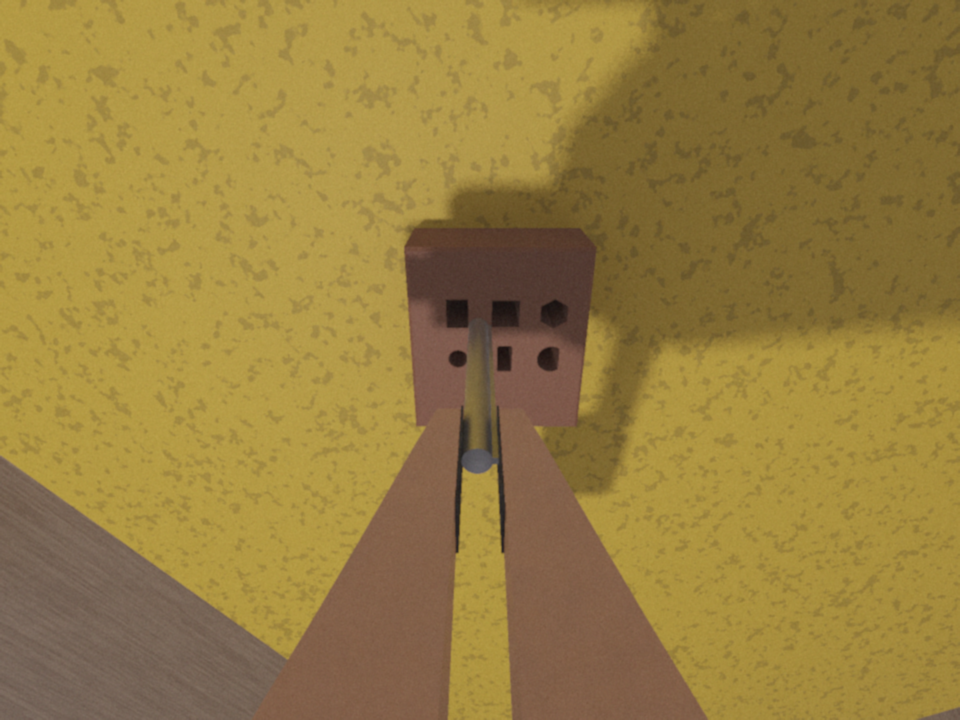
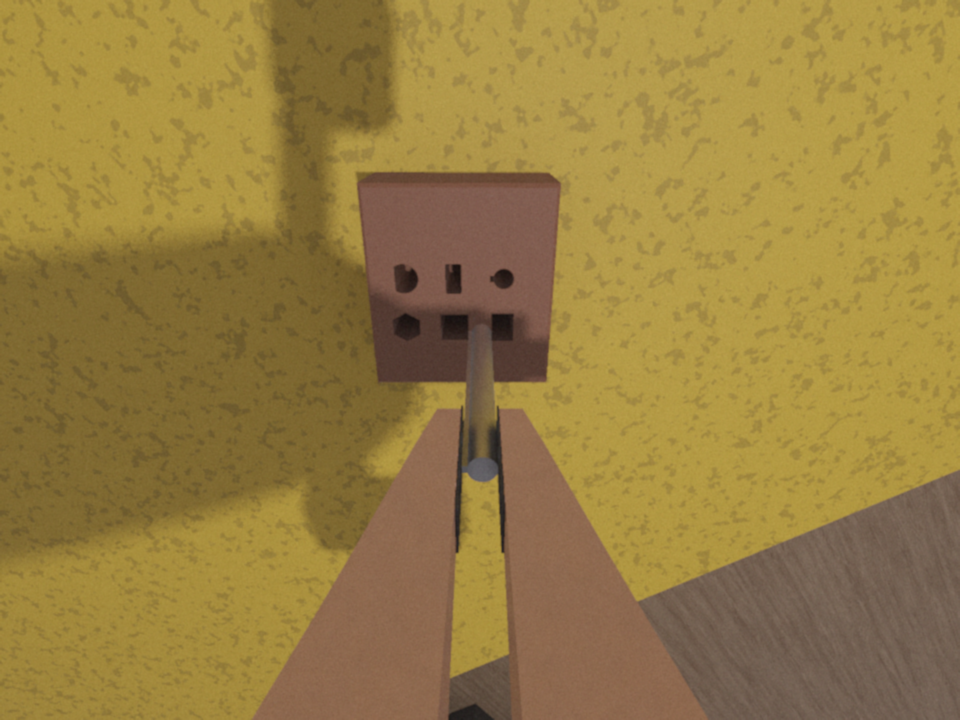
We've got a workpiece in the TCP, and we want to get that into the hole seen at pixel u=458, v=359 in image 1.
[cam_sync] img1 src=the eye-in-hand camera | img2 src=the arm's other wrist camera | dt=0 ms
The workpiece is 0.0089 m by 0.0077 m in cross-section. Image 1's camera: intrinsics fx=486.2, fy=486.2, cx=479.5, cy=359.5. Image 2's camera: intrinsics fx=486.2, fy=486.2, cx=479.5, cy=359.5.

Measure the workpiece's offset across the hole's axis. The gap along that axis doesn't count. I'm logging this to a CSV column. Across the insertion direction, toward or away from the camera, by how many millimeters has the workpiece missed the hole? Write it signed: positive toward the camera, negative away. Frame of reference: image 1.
19

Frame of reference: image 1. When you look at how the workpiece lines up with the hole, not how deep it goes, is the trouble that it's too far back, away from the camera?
No

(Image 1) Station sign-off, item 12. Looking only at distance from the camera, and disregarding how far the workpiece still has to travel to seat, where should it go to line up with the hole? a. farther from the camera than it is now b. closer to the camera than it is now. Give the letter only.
a

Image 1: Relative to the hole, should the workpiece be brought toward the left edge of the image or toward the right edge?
It should be brought toward the left edge.

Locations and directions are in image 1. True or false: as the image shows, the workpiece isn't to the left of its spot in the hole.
True

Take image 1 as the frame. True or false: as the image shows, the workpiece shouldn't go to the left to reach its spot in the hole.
False
